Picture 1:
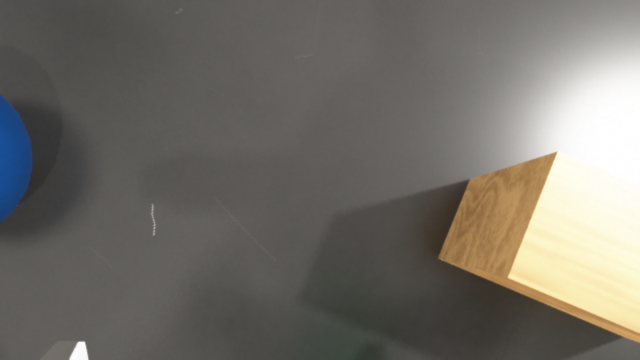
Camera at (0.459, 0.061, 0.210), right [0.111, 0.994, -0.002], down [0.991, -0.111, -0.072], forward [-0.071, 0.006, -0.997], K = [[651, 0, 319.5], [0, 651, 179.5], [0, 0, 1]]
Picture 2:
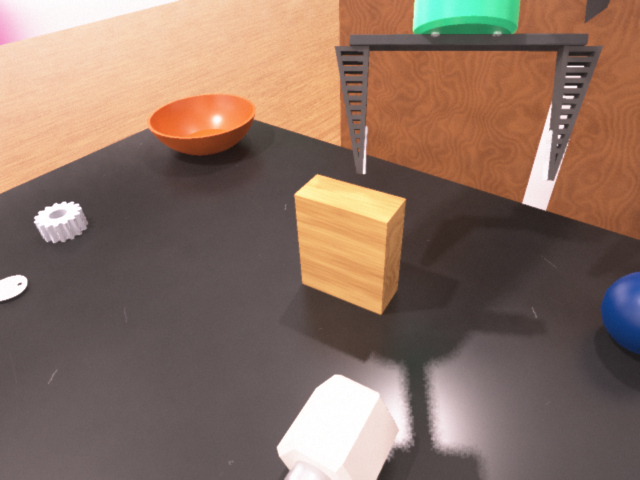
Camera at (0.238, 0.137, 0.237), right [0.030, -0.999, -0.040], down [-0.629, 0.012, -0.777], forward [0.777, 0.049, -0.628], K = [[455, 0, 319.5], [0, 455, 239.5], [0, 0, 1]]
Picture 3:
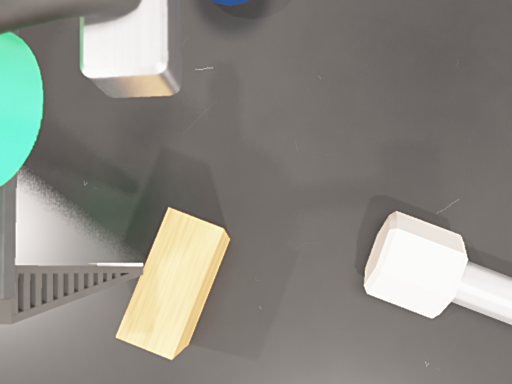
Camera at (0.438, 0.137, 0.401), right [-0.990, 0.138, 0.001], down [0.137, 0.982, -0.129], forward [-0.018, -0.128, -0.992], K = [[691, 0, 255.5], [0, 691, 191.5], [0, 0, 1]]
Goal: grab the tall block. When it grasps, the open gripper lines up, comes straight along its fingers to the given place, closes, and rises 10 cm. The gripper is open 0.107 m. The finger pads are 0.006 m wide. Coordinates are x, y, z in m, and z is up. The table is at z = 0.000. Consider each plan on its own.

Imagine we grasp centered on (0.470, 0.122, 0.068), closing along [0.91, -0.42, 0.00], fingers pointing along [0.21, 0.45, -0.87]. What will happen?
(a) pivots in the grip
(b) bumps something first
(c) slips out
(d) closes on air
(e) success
e

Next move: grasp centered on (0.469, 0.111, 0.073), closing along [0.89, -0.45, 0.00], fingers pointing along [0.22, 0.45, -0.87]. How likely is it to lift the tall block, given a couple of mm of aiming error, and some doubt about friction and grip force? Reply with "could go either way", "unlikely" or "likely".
likely

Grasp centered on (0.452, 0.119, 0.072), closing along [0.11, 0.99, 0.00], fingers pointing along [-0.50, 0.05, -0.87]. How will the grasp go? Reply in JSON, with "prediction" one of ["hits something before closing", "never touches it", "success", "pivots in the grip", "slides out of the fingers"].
{"prediction": "slides out of the fingers"}

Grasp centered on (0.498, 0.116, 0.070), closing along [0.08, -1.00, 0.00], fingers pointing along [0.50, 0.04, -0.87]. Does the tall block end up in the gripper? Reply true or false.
false

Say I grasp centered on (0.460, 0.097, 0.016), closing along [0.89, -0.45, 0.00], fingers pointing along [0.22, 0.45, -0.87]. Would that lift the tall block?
No.

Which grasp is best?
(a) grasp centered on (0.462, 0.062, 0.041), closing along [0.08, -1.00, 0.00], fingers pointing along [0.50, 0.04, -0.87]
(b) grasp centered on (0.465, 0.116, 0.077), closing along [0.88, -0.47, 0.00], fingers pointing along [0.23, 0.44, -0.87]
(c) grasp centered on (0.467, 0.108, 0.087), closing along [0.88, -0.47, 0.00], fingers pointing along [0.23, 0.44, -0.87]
(b)
